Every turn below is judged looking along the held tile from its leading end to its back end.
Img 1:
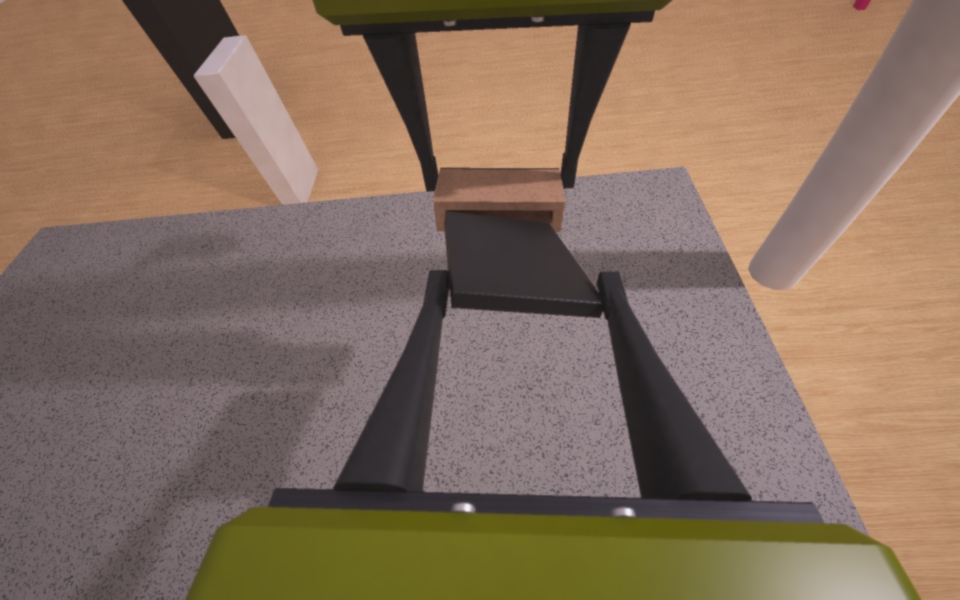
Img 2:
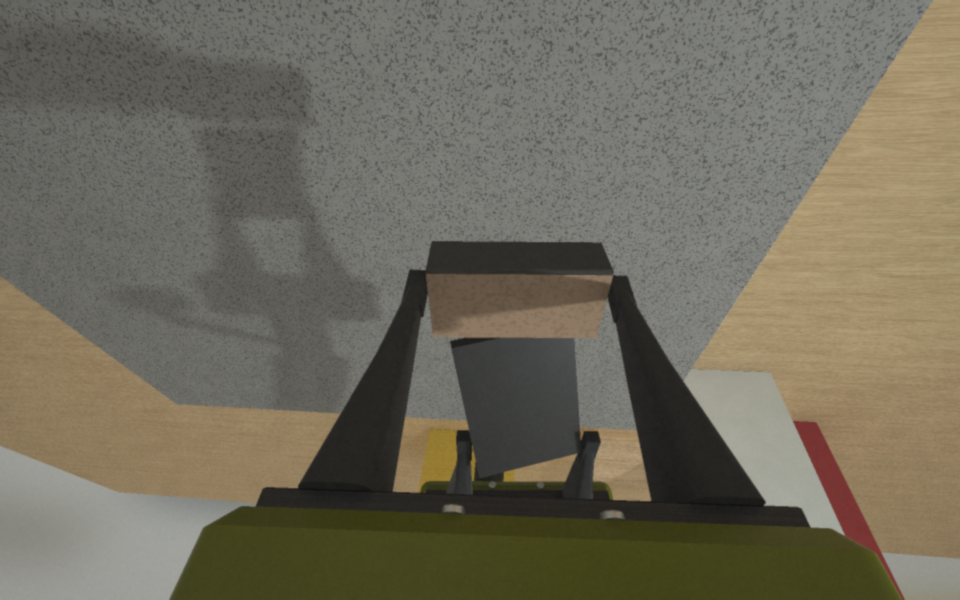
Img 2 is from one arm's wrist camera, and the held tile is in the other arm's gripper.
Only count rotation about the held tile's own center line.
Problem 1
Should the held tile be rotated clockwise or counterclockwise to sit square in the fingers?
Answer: clockwise

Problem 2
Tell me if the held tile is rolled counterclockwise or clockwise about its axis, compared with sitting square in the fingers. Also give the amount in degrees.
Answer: 10° counterclockwise
